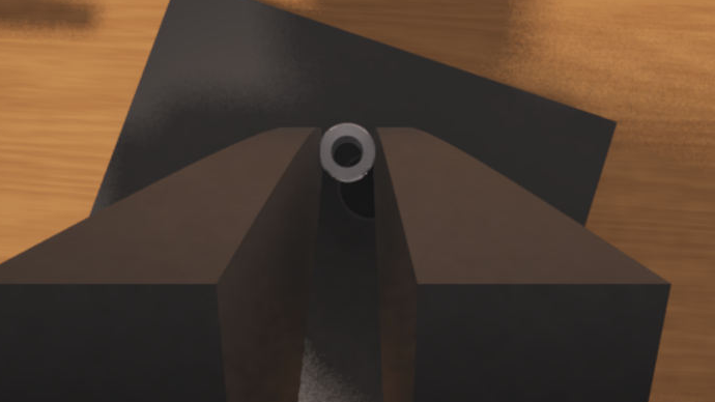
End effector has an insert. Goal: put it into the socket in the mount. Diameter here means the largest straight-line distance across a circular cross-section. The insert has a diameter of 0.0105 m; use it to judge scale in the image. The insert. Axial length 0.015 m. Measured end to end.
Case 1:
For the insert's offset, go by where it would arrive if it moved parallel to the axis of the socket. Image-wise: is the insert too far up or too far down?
Too far up
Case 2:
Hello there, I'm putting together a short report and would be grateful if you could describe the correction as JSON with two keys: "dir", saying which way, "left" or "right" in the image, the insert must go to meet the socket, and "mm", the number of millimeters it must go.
{"dir": "right", "mm": 5.0}
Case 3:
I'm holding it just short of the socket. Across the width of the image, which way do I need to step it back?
To the right.
